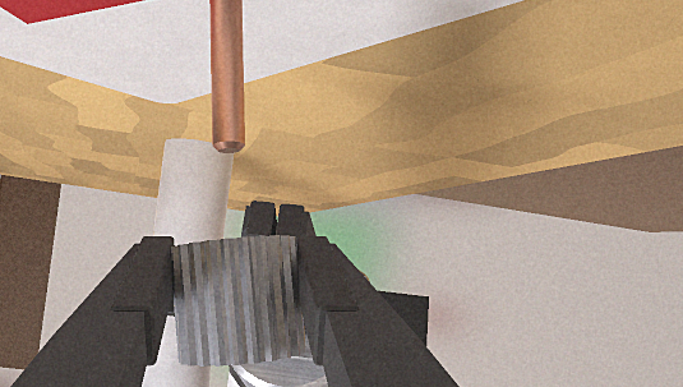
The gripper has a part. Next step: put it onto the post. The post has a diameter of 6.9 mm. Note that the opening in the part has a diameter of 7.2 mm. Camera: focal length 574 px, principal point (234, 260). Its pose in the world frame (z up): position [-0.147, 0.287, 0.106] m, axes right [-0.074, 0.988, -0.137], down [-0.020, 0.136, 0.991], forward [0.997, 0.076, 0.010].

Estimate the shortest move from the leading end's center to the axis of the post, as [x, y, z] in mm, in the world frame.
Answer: [-0.1, -0.4, 0.1]

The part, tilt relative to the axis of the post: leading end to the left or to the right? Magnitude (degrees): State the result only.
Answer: 4° left

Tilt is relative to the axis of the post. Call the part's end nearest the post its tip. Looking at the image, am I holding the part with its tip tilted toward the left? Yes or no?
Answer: Yes
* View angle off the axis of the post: 77°
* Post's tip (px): (228, 150)

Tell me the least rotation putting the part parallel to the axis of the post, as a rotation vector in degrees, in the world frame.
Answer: [4, 0, 0]
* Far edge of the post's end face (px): (228, 153)
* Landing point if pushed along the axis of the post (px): (230, 150)
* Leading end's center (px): (232, 243)
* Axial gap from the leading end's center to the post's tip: 19 mm
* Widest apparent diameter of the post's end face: 22 px
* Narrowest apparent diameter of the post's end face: 5 px
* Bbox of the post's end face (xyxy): [217, 148, 239, 153]
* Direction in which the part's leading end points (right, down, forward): [-0.09, -1.00, 0.04]
